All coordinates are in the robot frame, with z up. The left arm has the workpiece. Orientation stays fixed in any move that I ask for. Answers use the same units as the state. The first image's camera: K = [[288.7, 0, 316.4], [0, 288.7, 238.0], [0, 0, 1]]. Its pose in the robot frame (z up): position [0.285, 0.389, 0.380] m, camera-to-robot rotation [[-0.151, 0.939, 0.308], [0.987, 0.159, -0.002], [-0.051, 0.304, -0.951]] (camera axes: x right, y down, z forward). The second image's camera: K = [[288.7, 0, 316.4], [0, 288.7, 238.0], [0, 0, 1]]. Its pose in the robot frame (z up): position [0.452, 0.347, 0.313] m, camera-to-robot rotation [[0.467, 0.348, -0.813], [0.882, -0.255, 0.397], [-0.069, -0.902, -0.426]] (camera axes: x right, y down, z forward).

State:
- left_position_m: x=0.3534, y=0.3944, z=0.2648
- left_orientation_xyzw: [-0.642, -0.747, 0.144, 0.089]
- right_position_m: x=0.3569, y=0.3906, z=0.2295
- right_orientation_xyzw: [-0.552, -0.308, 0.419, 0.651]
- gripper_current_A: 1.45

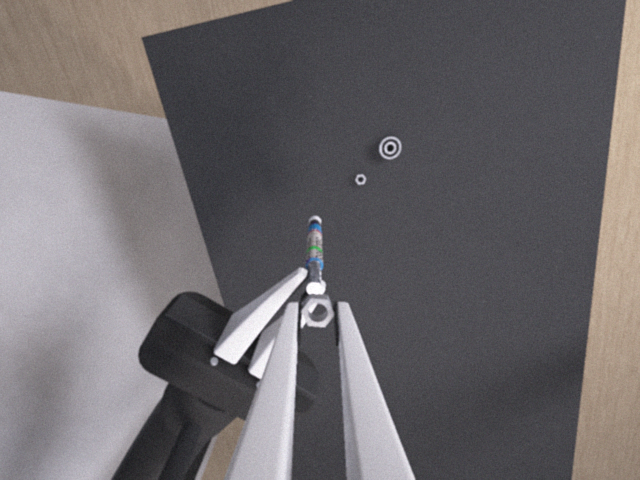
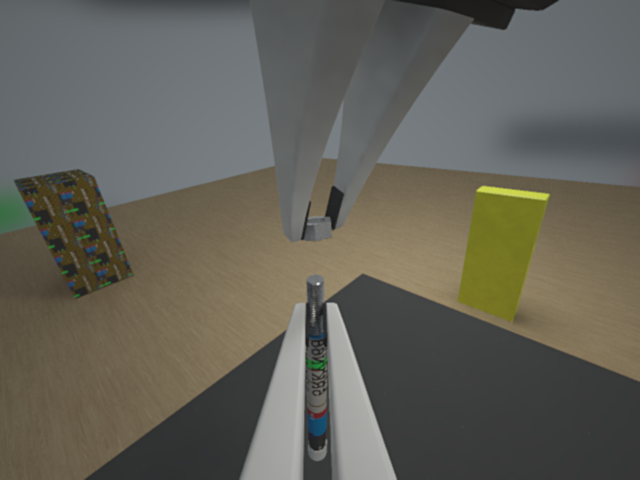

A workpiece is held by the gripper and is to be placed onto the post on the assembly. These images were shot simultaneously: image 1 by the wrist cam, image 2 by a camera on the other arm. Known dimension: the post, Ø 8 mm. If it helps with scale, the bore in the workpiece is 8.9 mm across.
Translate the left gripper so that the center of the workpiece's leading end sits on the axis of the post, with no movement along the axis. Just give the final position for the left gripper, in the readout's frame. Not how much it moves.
x=0.3554, y=0.3927, z=0.2648
